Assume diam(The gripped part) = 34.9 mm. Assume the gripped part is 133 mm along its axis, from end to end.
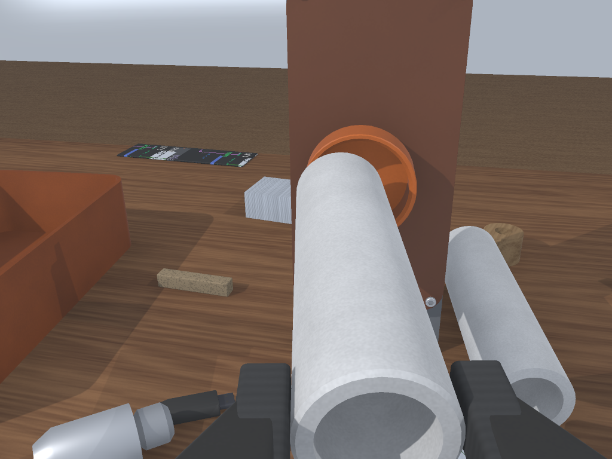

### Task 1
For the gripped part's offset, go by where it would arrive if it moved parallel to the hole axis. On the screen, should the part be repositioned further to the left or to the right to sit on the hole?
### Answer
It should be repositioned further to the right.
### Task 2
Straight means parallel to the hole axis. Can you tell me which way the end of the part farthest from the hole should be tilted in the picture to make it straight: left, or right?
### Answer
Left
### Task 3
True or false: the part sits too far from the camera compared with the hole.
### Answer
True
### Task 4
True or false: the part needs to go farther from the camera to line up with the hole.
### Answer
False
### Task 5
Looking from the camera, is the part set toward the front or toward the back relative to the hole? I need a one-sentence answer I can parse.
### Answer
It is set toward the back.
